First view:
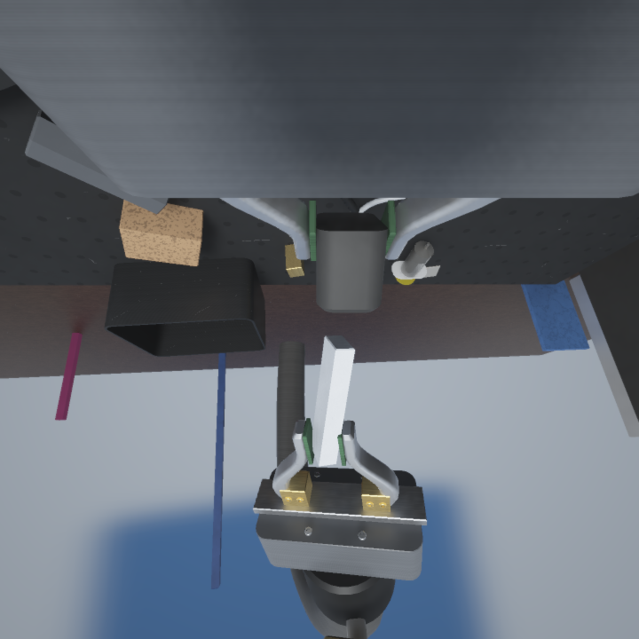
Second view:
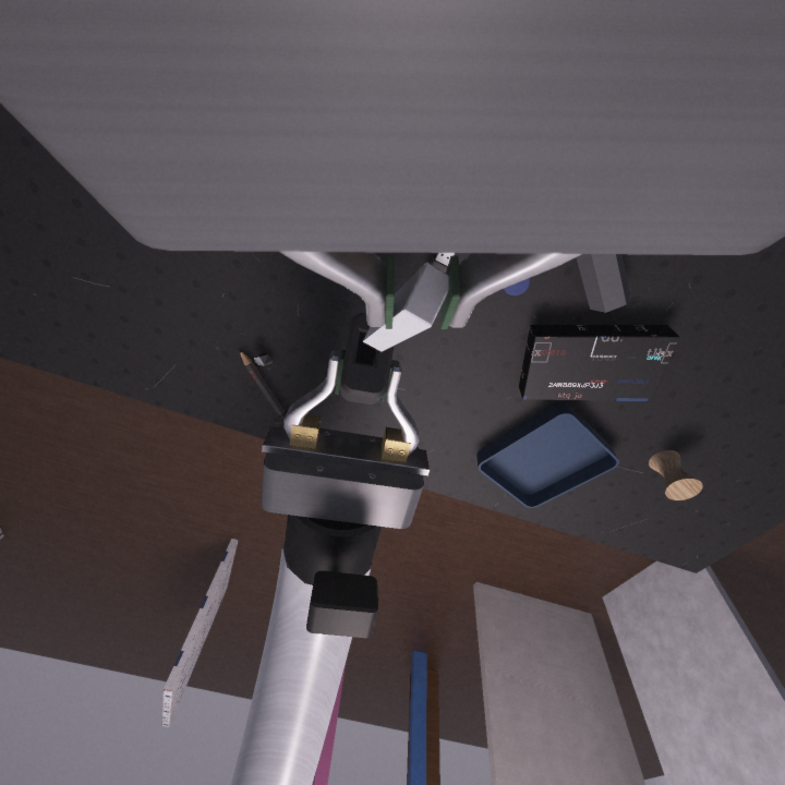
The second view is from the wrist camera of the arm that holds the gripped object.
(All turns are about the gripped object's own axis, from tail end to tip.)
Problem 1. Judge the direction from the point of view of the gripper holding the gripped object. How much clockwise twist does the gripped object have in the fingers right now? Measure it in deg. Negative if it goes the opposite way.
+27
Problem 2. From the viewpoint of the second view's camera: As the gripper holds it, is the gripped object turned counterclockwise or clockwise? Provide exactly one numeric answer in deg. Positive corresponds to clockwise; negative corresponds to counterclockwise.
+27
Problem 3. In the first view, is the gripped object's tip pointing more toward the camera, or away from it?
toward
